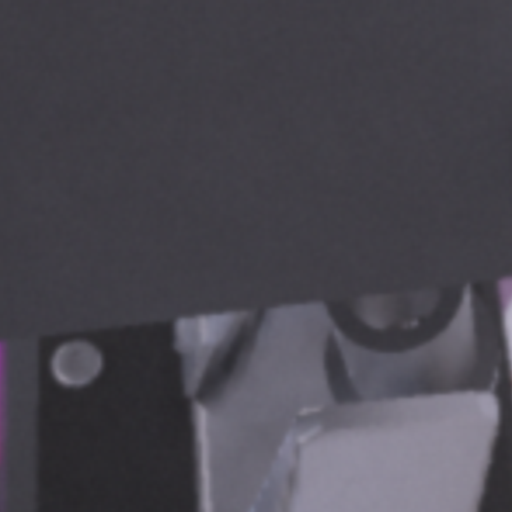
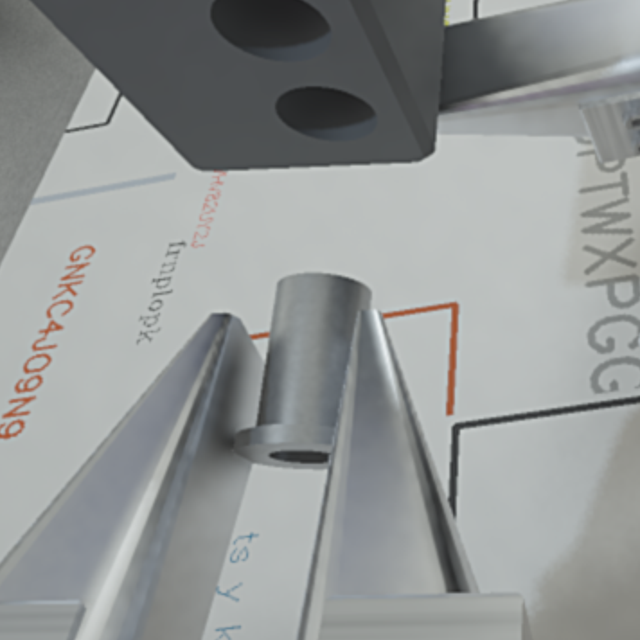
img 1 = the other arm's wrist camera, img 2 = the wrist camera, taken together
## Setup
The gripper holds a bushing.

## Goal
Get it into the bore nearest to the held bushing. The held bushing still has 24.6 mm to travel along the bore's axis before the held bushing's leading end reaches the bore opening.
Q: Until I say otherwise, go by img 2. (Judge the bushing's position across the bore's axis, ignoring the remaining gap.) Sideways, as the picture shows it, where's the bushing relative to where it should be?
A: Too far right
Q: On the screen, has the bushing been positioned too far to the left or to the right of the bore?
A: It has been positioned too far to the right.
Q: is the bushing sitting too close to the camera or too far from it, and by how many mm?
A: too far from the camera, 1.5 mm
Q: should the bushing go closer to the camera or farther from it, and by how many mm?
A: closer to the camera, 1.5 mm
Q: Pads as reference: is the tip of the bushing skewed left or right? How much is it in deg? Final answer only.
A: 0 degrees
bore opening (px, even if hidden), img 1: (329, 140)
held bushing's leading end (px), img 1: (394, 281)
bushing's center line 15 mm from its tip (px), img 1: (408, 339)
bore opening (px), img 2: (327, 115)
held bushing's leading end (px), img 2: (325, 290)
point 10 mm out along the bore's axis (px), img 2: (318, 180)
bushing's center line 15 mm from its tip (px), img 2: (310, 407)
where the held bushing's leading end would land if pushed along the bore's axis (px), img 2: (345, 124)
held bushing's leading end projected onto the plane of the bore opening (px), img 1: (365, 159)
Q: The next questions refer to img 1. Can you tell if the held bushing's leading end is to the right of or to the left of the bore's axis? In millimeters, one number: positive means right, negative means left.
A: 2.0
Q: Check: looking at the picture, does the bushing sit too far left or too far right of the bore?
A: Too far right
